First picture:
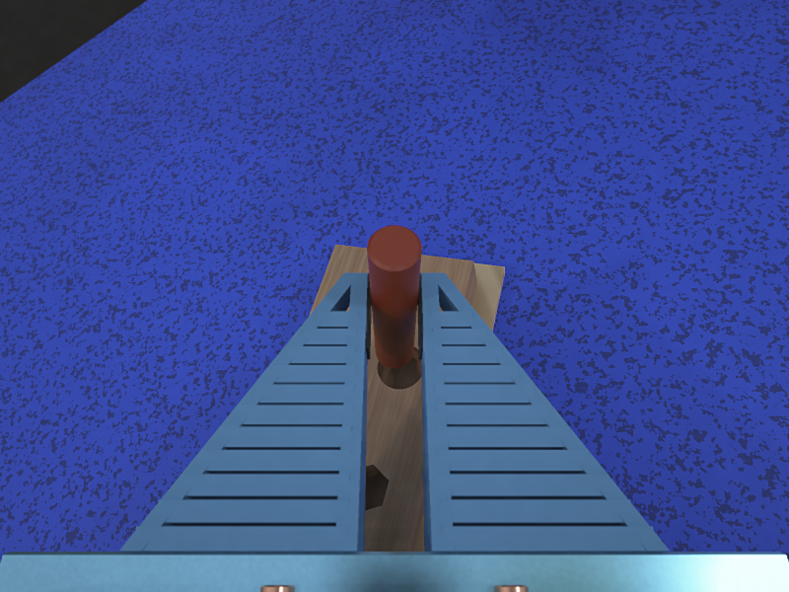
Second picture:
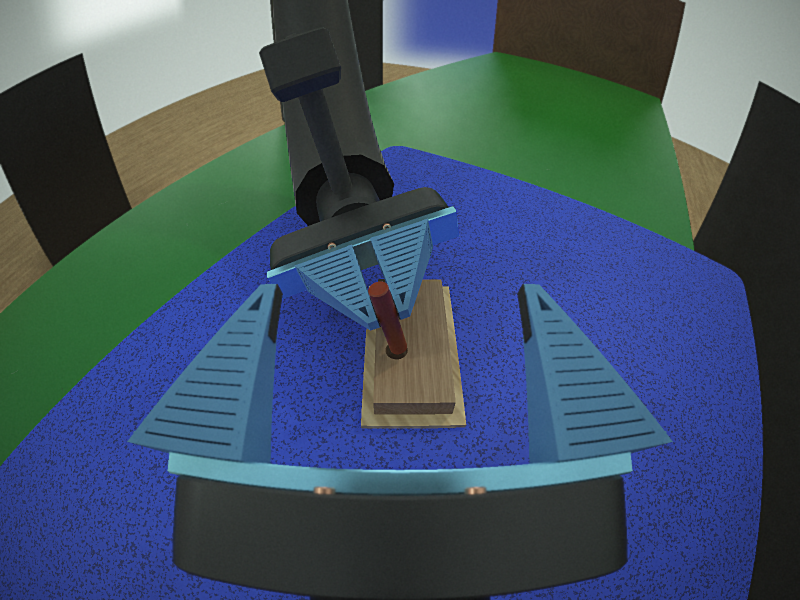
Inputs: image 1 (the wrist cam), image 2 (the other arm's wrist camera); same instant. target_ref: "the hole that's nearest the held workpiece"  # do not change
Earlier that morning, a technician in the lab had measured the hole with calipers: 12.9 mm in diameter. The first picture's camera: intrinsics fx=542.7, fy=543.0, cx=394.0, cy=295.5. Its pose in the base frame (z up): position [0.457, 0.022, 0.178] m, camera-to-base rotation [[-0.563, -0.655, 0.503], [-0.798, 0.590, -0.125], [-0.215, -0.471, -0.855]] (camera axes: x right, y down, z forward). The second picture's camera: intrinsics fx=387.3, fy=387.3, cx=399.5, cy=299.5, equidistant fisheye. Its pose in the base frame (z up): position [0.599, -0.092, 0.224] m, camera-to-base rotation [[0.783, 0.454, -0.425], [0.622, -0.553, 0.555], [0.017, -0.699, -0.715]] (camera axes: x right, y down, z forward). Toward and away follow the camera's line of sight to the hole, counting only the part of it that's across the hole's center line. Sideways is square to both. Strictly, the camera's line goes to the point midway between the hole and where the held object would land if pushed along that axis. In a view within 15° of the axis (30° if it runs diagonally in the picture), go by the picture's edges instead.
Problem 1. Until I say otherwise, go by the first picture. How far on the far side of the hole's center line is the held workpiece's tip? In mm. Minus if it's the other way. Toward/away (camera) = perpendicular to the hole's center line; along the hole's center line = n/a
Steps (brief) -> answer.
The first picture: tip at [394, 351], hole at [400, 366]
The second picture: tip at [398, 347], hole at [396, 350]
Let g be the gap along the axis, d the offset away from the first picture's camera, and s the offset to the right in the first picture
s ≈ 0.4 mm
In the first picture it looks 4.1 mm out along the axis: 0.41 g + 0.91 d = 4.1
In the second picture it looks 1.6 mm out along the axis: 0.6 g - 0.58 d - 0.55 s = 1.6
Solving: g = 5.1 mm, d = 2.2 mm
Answer: 2.2
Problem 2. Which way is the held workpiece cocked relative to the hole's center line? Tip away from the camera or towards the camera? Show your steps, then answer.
Tip at [394, 351]
30 mm back along its center line: [394, 296]
If it were straight, that would be at [363, 296]
The difference has a component of 13.3 px towards the camera
At about 4.03 px/mm, that's 13.3 / 4.03 = 3.3 mm
Its top leans asin(3.3 / 30) = 6° that way, so its tip points away from the camera
Answer: away
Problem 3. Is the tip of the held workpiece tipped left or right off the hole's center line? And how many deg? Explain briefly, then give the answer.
Tip at [394, 351]
30 mm back along its center line: [394, 296]
If it were straight, that would be at [363, 296]
The difference has a component of 26.4 px right
At about 4.74 px/mm, that's 26.4 / 4.74 = 5.6 mm
Its top leans asin(5.6 / 30) = 11° that way, so its tip points left
Answer: 11 degrees left
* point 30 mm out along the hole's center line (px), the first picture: [372, 316]
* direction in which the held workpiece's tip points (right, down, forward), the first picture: [0.00, 0.47, 0.88]
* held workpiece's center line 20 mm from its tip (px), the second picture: [391, 326]
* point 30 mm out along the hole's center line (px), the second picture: [397, 315]
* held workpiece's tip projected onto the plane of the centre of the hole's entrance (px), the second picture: [398, 353]
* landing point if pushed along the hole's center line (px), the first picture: [398, 358]
